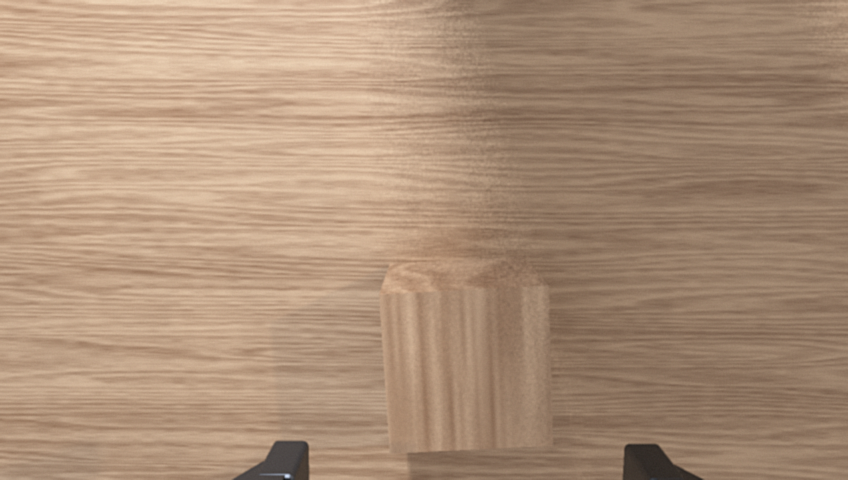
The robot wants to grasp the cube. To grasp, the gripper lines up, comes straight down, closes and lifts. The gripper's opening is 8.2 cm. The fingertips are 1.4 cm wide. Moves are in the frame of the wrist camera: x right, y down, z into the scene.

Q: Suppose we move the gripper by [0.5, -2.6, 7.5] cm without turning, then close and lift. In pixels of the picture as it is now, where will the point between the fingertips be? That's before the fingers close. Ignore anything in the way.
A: [466, 331]

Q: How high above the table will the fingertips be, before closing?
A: 5.6 cm

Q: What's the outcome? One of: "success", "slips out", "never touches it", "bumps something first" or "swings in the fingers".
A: success

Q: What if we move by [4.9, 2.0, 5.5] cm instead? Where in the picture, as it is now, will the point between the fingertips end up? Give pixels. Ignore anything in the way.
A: [594, 468]

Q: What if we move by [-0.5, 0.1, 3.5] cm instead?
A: [441, 432]

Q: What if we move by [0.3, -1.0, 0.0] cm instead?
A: [476, 433]

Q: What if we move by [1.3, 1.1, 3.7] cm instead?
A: [497, 461]

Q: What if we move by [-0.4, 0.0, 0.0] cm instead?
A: [450, 471]

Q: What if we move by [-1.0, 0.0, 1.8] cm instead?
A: [428, 448]

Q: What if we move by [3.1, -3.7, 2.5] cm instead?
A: [561, 317]
